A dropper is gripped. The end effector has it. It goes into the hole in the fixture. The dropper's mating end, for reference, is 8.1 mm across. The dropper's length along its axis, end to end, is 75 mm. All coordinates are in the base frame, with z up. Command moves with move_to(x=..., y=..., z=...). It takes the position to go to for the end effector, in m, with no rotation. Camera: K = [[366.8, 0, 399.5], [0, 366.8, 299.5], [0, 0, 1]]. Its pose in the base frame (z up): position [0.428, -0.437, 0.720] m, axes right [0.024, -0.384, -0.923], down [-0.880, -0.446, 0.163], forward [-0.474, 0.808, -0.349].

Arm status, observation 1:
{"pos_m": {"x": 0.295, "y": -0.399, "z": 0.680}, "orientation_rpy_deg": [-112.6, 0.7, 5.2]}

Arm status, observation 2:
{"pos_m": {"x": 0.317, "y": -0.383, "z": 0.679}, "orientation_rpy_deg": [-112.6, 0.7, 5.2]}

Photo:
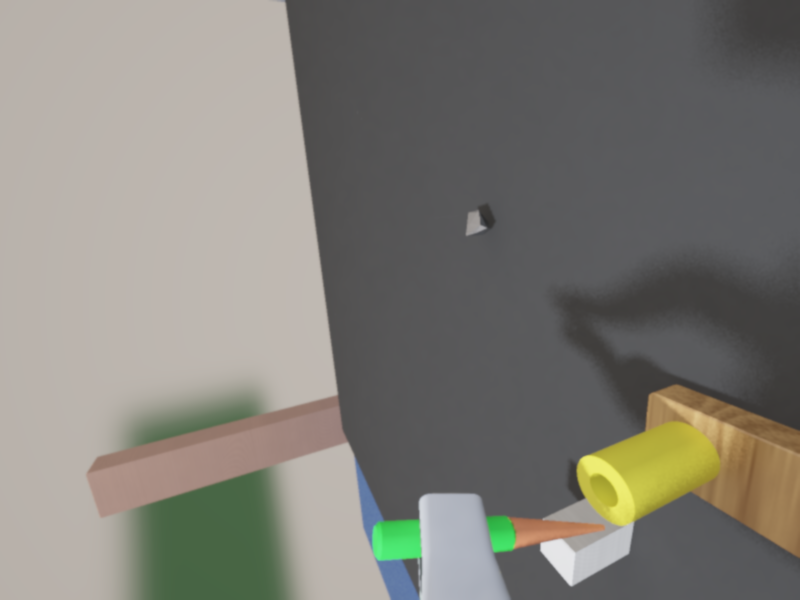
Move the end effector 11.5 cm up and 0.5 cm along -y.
move_to(x=0.317, y=-0.388, z=0.794)
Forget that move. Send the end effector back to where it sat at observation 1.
move_to(x=0.295, y=-0.399, z=0.680)
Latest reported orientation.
[-112.6, 0.7, 5.2]
